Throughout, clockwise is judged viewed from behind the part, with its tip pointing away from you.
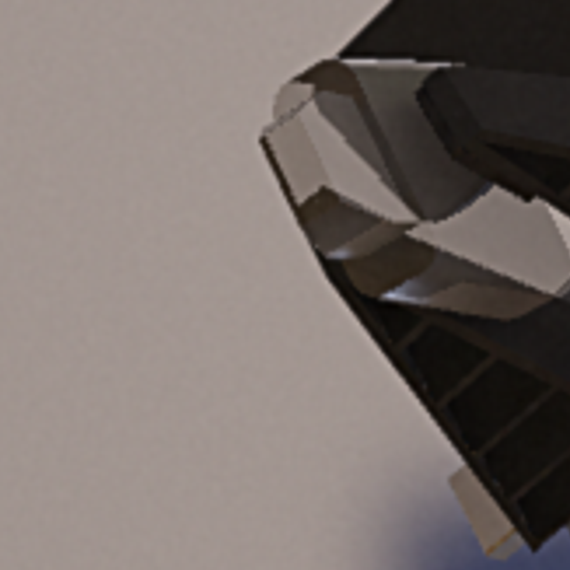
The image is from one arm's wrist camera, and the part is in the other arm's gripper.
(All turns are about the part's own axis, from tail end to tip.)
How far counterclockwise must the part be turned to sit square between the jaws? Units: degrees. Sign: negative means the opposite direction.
-13
